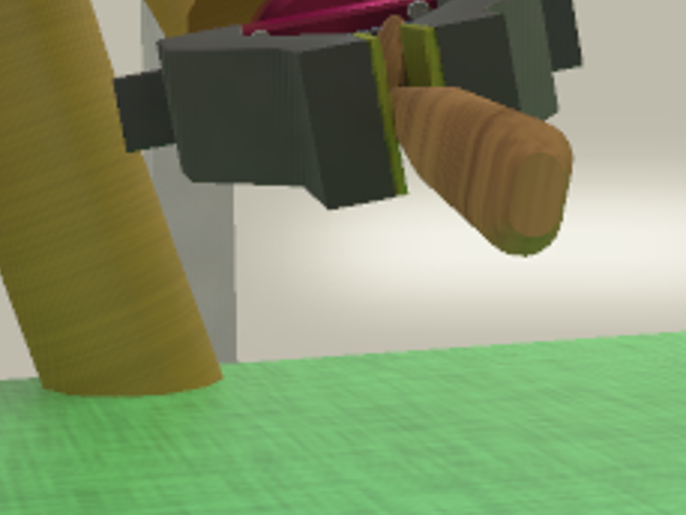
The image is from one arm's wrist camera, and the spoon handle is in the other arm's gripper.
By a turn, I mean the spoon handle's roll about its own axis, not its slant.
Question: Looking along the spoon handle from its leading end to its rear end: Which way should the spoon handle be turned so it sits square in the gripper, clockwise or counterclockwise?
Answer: Counterclockwise
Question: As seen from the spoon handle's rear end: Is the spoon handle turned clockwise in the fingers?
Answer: No
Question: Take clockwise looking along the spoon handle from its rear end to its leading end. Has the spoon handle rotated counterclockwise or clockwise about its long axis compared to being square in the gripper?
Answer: Counterclockwise
